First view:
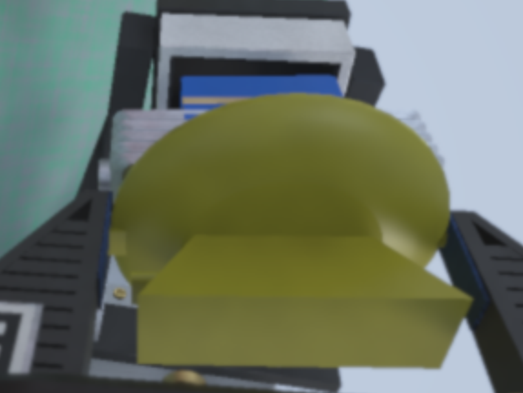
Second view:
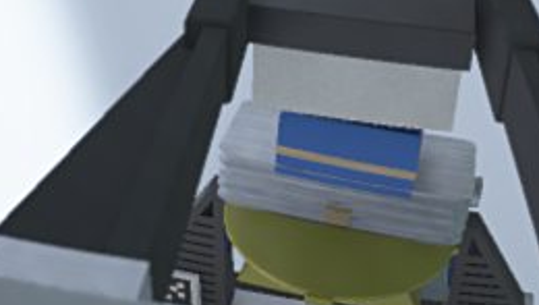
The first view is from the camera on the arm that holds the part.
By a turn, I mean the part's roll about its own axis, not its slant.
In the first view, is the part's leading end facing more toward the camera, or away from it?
away
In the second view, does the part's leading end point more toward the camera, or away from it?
toward
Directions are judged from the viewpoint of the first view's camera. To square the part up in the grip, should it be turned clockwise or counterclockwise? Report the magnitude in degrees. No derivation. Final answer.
clockwise, 2°
